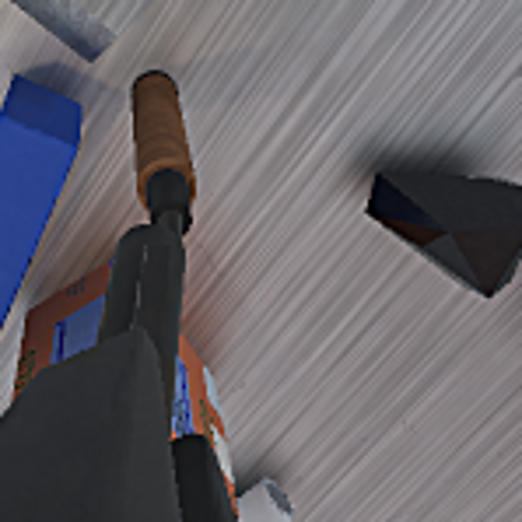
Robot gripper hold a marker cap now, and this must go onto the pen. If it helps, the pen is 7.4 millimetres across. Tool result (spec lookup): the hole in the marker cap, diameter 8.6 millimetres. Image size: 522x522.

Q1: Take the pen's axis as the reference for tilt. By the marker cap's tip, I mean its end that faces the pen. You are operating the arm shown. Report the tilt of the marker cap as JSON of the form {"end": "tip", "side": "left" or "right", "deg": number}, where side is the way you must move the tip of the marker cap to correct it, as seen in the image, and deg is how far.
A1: {"end": "tip", "side": "left", "deg": 6}

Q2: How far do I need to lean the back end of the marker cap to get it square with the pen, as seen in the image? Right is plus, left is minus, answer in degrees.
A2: 6°

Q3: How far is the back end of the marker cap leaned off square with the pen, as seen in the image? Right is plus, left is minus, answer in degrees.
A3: -6°

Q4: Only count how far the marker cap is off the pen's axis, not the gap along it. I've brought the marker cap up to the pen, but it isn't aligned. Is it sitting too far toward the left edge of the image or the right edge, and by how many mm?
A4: The left edge, 3.8 mm

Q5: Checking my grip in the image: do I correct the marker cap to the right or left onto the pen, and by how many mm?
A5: Right, 3.8 mm

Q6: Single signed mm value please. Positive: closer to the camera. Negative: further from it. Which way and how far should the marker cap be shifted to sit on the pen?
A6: 1.1

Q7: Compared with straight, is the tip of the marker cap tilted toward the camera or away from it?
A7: The tip is tilted 3° toward the camera.

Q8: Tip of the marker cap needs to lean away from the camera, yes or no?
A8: Yes
